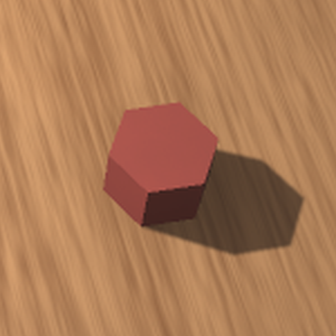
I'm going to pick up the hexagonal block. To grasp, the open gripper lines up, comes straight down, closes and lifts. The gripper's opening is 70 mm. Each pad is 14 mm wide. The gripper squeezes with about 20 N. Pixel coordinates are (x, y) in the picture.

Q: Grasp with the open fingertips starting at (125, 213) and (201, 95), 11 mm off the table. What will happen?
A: It's held firmly, and lifts cleanly.
